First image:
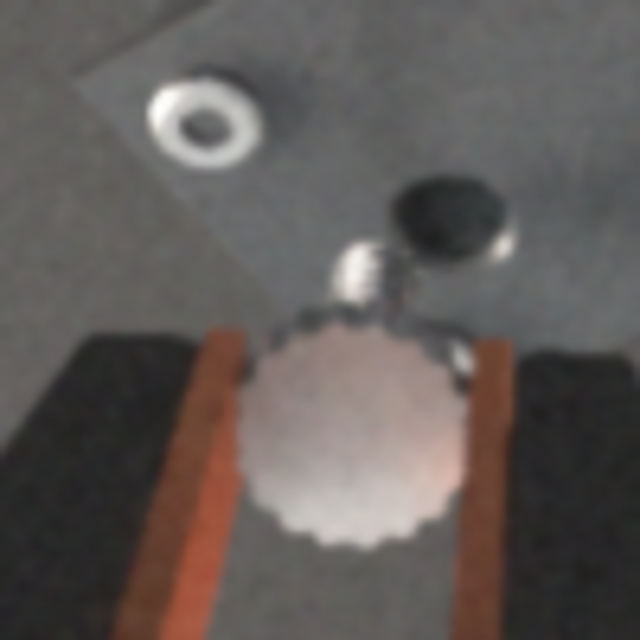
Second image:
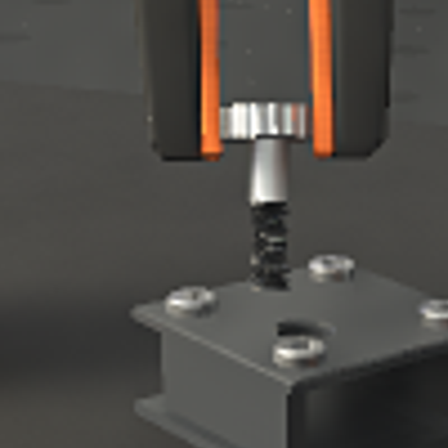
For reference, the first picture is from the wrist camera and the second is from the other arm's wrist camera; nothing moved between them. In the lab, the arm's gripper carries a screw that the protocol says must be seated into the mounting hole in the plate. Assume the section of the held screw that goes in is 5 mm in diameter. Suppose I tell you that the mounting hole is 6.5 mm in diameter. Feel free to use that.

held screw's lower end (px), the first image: (378, 279)
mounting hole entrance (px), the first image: (452, 224)
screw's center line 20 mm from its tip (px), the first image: (354, 419)
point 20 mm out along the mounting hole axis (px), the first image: (440, 466)
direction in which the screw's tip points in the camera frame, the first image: [0.02, -0.32, 0.95]
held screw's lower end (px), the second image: (271, 291)
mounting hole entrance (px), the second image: (304, 329)
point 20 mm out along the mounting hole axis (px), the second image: (305, 172)
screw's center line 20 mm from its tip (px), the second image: (267, 127)
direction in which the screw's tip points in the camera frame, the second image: [0.03, 1.00, 0.02]
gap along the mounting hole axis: 5.0 mm
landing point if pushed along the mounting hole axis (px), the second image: (272, 329)
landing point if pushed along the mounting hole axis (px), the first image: (382, 222)

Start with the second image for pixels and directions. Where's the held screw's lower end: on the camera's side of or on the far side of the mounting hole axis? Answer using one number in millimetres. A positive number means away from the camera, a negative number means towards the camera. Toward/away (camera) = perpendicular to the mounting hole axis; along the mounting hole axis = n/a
-0.2

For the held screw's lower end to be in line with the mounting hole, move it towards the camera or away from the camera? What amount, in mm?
away, 0.2 mm

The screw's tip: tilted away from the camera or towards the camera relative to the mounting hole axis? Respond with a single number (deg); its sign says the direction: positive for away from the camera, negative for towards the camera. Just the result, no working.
-20

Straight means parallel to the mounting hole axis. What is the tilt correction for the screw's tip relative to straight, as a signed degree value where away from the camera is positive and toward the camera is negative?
+20°
